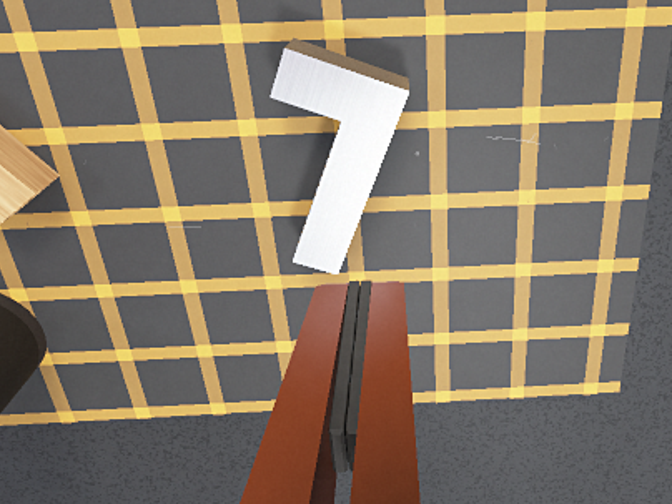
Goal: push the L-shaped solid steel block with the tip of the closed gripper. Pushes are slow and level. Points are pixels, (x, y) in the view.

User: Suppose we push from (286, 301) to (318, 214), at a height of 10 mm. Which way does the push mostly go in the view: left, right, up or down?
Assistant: up

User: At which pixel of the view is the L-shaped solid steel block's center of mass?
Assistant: (342, 150)

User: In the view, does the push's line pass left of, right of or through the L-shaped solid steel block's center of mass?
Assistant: Through it

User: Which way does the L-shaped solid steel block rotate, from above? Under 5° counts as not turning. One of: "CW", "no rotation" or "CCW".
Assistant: no rotation
